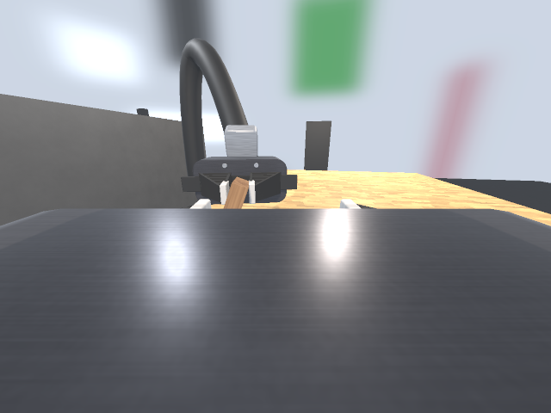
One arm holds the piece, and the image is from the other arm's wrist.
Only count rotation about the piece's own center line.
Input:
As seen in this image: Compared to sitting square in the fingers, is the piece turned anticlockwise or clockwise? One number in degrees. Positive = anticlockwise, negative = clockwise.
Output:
-21

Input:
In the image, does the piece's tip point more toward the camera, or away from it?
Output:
Toward

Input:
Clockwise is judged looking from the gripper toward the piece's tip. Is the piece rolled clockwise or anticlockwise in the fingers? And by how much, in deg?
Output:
21 degrees anticlockwise

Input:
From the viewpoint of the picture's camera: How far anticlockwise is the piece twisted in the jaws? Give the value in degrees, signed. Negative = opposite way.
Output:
-21
